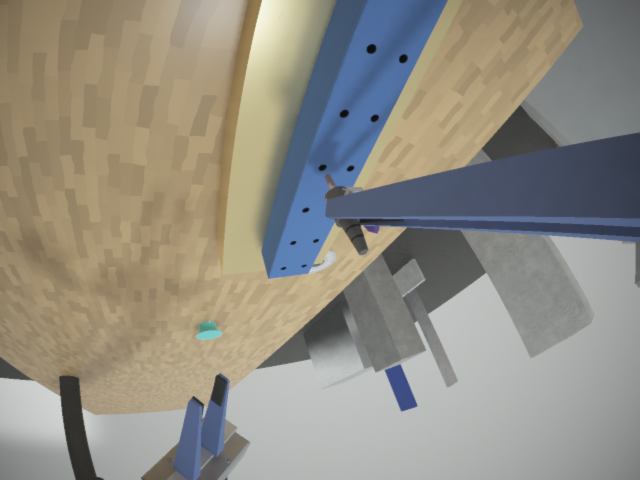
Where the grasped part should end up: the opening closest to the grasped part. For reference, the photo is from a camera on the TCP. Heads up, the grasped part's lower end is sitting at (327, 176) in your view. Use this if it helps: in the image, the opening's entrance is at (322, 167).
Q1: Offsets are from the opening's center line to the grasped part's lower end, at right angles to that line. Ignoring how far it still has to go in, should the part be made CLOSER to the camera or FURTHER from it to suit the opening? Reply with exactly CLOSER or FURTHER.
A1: CLOSER

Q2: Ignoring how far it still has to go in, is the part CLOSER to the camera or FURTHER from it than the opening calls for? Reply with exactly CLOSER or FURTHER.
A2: FURTHER

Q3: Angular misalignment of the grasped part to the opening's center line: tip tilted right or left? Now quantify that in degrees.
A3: 0°

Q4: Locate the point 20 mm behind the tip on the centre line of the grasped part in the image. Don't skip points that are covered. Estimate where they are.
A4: (342, 207)

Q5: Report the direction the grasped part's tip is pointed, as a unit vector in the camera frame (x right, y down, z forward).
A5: [-0.31, -0.80, 0.51]

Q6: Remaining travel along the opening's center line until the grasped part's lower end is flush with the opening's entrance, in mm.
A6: 6 mm

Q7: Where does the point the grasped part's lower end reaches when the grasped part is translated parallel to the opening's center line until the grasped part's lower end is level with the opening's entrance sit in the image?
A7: (323, 168)

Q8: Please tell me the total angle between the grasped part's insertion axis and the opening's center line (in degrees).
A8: 0
